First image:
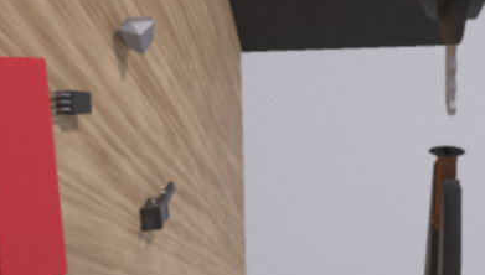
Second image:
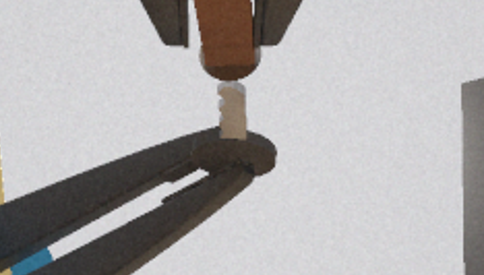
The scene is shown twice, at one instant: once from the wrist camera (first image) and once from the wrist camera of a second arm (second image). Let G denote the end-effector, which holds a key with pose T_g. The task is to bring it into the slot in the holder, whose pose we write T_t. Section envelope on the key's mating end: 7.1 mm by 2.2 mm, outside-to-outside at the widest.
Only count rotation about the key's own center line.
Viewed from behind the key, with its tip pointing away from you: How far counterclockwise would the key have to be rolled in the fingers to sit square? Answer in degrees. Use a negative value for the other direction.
-16

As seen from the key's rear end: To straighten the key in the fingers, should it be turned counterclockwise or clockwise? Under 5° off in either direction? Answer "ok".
clockwise

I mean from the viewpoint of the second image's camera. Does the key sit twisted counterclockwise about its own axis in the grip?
no
